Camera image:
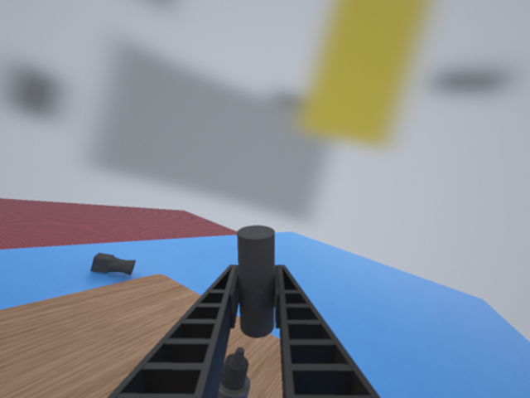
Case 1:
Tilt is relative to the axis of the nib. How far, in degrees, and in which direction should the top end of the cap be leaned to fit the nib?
14° to the right
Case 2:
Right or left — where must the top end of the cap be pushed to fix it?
It must be pushed to the right.
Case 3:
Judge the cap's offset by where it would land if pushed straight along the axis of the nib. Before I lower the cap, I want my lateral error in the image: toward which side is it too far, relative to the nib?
The right.
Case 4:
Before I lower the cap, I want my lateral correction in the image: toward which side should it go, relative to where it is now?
The left.
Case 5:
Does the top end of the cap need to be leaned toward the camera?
No
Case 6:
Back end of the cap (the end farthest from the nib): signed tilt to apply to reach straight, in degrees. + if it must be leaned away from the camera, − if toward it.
13°
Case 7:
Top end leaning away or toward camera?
toward
